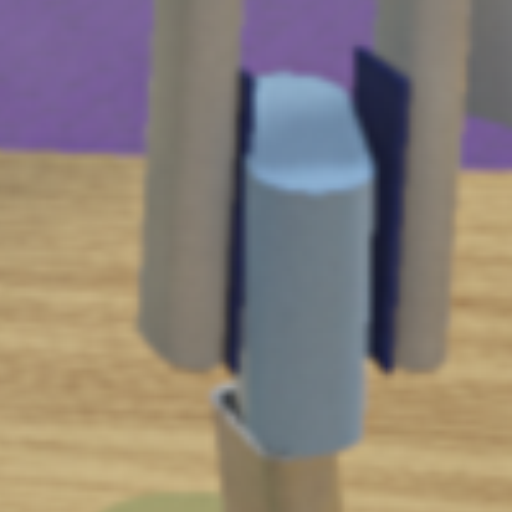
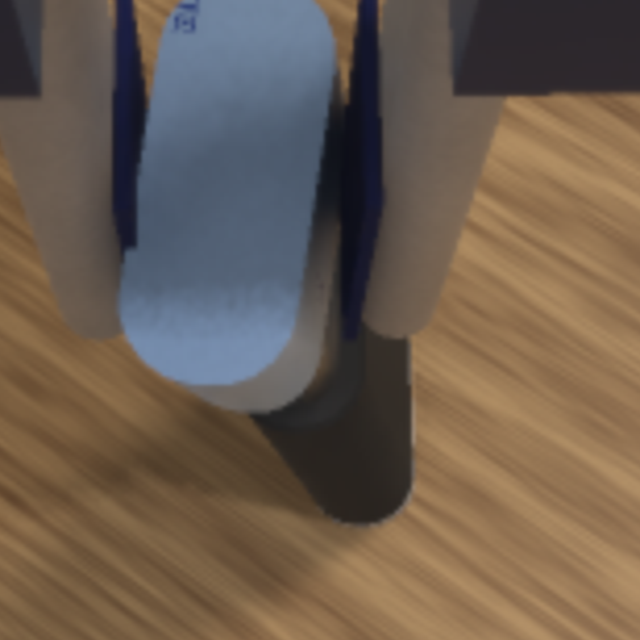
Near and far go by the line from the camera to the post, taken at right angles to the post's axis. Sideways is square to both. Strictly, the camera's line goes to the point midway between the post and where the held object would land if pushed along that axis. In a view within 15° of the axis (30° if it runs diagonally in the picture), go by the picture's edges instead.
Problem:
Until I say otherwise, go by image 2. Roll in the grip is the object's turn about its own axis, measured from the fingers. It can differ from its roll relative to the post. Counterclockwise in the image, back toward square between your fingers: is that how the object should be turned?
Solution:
Yes
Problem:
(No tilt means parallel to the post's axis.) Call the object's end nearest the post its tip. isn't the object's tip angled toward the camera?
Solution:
no
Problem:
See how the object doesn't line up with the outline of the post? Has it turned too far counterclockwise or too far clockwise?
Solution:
clockwise
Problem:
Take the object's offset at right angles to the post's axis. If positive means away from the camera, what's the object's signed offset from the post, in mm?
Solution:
-5.1 mm
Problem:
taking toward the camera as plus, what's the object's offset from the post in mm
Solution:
+5.1 mm
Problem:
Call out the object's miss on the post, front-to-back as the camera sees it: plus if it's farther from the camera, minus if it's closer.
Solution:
-5.1 mm
